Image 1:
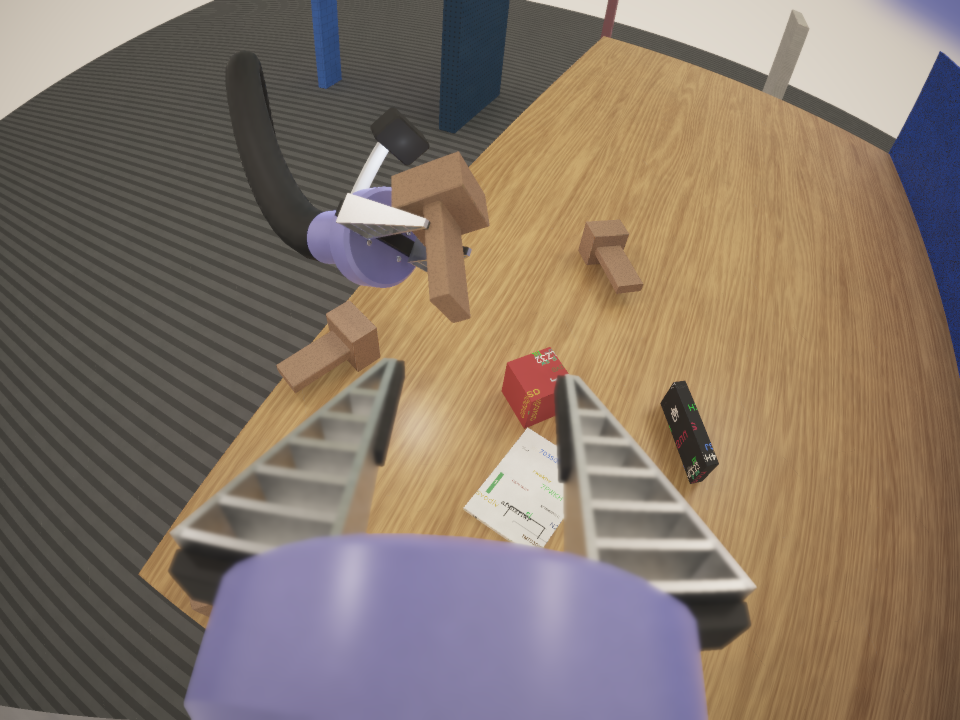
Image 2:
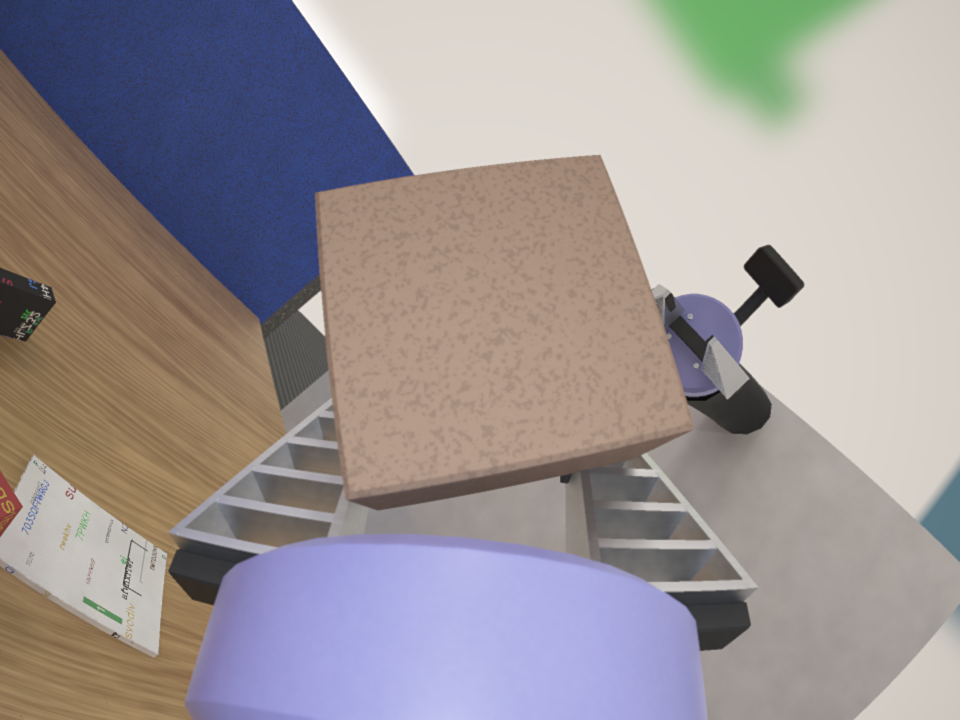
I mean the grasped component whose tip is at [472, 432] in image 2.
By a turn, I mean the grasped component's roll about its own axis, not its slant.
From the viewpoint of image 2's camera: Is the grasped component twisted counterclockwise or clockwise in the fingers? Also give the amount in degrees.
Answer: 16° counterclockwise

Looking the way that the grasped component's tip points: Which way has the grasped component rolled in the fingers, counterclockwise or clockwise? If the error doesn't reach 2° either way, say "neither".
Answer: Counterclockwise

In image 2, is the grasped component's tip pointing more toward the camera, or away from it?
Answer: Away

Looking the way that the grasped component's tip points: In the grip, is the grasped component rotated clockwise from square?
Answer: No
